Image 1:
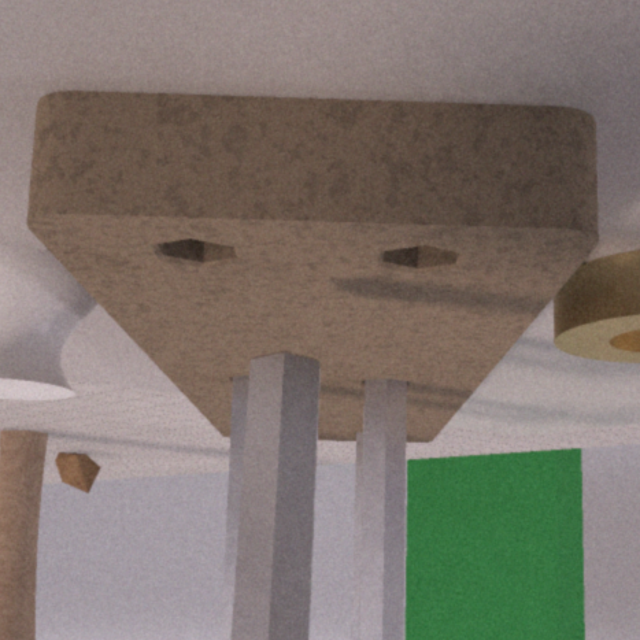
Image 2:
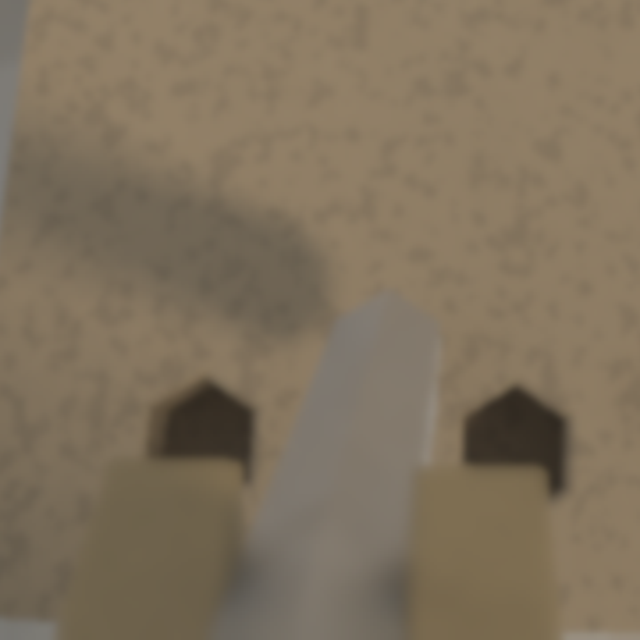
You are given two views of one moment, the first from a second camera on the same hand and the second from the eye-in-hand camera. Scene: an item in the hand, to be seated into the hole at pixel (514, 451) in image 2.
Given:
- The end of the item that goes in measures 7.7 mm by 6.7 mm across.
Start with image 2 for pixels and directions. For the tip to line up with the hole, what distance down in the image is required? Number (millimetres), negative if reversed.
+5.7
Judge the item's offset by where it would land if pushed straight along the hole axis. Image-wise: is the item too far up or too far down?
Too far up
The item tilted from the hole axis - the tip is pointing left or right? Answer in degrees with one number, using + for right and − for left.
0
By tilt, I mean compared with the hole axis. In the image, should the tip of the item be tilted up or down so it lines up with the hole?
down
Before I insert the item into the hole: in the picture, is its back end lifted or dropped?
Dropped
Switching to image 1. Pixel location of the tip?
[286, 363]
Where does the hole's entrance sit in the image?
[197, 253]
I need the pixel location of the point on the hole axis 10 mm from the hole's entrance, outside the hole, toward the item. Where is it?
[191, 358]
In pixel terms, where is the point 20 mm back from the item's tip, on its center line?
[274, 567]
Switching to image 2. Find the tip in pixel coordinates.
[387, 352]
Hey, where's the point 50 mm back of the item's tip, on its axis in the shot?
[327, 597]
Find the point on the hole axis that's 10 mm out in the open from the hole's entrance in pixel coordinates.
[516, 454]
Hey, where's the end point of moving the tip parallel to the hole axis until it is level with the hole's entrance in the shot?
[393, 356]
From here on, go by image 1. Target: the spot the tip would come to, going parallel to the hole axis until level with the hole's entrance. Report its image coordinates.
[289, 273]
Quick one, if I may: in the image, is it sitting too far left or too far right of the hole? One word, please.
right
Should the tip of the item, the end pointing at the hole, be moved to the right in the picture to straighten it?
No
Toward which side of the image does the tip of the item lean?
Right
